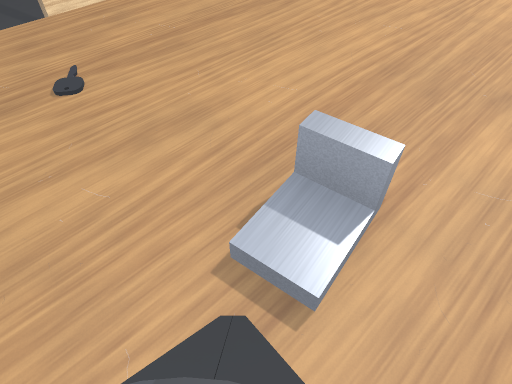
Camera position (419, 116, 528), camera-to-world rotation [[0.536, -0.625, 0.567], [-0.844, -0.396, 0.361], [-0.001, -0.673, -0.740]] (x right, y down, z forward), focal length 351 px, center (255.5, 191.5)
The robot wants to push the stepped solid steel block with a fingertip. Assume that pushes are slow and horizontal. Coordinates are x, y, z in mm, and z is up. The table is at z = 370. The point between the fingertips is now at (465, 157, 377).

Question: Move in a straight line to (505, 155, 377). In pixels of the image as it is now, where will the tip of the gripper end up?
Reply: (283, 257)

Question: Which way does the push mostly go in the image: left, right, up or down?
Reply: up

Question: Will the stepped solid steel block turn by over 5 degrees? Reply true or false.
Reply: false

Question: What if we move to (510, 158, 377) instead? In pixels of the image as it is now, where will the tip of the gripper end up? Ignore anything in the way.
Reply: (282, 246)
